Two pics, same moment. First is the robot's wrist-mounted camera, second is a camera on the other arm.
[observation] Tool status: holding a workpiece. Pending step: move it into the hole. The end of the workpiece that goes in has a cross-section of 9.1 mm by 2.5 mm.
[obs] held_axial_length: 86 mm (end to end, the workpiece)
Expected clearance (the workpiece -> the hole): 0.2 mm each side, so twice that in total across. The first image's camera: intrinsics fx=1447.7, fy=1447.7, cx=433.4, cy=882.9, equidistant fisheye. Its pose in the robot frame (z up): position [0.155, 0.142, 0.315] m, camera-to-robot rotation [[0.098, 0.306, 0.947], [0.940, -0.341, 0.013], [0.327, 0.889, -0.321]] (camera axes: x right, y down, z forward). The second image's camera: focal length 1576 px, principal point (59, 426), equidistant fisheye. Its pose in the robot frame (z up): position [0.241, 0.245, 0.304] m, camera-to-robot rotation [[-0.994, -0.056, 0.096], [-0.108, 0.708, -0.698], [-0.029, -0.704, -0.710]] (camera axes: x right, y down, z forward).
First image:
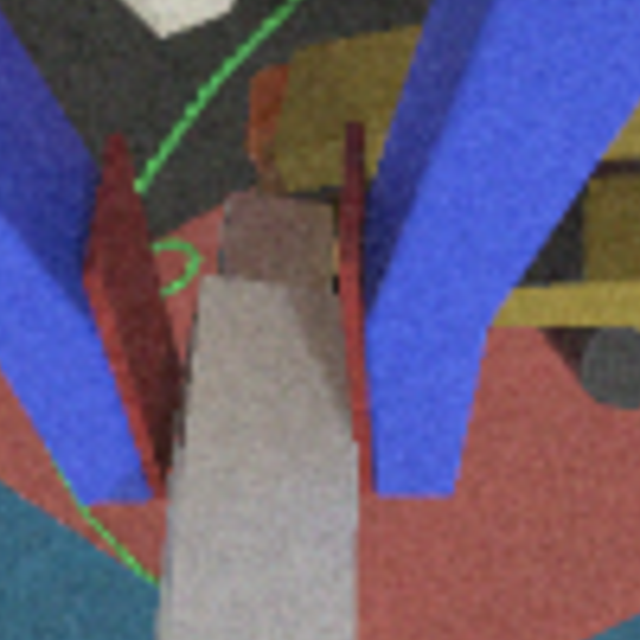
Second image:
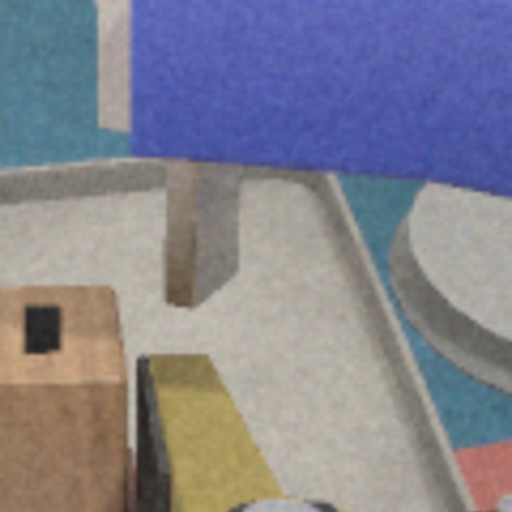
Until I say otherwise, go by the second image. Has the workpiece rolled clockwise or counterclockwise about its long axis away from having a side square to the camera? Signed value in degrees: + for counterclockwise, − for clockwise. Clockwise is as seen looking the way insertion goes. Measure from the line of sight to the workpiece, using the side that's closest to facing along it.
-22

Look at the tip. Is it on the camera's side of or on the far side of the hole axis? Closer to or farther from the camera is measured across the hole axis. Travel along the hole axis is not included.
Far side

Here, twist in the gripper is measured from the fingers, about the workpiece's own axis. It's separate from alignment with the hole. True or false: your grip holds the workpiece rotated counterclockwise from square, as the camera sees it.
False

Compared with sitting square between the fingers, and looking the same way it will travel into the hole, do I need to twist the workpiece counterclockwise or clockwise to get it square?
counterclockwise

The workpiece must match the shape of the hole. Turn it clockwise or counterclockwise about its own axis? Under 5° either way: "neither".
Counterclockwise

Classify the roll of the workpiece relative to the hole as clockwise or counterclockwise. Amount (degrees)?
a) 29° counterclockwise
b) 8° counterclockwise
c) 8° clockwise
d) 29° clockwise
d

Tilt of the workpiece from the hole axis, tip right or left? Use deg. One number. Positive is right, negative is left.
0
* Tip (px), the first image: (279, 207)
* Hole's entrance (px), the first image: (366, 277)
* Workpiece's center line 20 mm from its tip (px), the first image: (265, 394)
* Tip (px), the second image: (202, 288)
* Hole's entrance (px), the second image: (42, 328)
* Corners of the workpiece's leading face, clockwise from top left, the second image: (165, 304), (209, 269), (237, 273), (194, 309)
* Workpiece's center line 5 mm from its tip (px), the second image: (203, 227)
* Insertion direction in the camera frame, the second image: [0.01, 0.90, 0.44]
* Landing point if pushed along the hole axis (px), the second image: (202, 305)
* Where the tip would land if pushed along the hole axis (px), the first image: (280, 195)

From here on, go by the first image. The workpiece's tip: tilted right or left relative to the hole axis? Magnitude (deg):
0°
